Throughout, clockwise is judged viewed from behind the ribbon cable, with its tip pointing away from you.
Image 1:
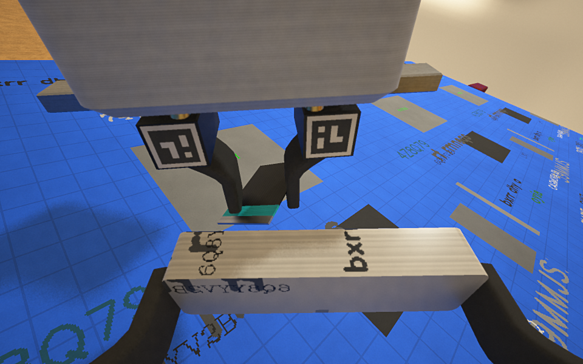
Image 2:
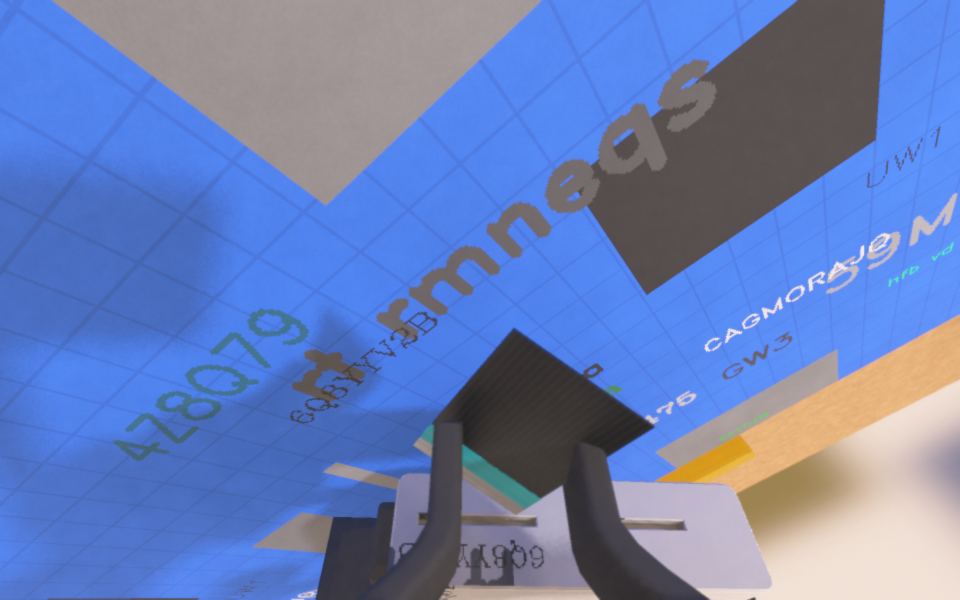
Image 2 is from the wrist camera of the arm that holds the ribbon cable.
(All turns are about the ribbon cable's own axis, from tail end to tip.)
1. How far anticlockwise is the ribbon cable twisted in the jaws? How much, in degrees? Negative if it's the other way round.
-23

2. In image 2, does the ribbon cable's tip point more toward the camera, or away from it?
away

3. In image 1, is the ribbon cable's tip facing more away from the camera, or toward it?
toward

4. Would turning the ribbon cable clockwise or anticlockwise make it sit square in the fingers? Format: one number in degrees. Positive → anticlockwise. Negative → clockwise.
23
